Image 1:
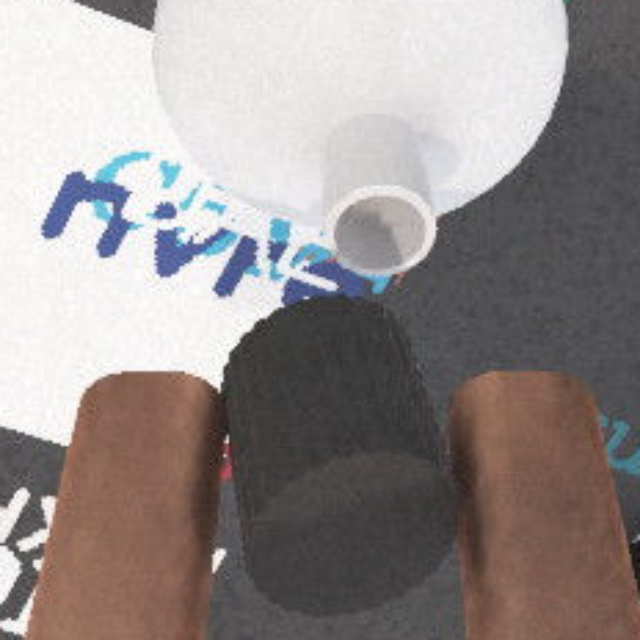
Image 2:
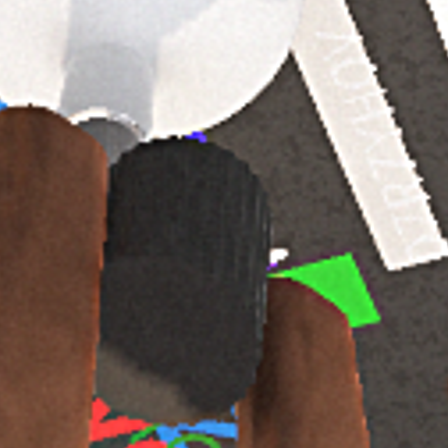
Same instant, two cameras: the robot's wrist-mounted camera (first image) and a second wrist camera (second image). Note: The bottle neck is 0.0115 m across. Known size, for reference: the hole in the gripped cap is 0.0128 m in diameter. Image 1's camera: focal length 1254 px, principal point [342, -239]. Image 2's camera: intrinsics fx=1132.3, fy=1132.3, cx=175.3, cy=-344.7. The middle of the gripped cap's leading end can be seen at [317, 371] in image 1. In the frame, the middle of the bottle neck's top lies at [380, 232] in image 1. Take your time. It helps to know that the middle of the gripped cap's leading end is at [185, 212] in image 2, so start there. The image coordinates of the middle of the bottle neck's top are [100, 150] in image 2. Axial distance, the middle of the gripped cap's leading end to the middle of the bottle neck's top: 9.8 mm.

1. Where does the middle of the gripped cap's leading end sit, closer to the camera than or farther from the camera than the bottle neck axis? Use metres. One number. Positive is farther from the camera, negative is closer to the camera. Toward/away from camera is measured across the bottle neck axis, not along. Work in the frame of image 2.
-0.0019
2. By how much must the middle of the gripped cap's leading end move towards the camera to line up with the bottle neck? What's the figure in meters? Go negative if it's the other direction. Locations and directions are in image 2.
-0.0019
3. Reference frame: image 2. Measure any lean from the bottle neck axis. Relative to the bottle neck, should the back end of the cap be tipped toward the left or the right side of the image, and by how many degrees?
Toward the right side, 7 degrees
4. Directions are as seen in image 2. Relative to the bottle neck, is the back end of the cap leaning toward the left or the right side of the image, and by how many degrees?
Toward the left side, 7 degrees
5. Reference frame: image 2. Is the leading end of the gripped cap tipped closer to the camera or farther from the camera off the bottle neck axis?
farther
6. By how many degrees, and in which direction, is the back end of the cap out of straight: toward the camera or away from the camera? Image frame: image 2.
6°, toward the camera
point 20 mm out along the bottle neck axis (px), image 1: [397, 397]
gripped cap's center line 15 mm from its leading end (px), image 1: [350, 513]
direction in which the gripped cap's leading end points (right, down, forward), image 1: [-0.20, -0.35, 0.91]
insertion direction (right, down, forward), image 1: [-0.05, -0.36, 0.93]
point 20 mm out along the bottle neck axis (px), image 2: [80, 301]
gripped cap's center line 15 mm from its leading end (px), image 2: [162, 324]
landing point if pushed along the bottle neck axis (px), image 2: [187, 144]
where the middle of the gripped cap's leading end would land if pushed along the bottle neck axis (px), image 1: [314, 294]
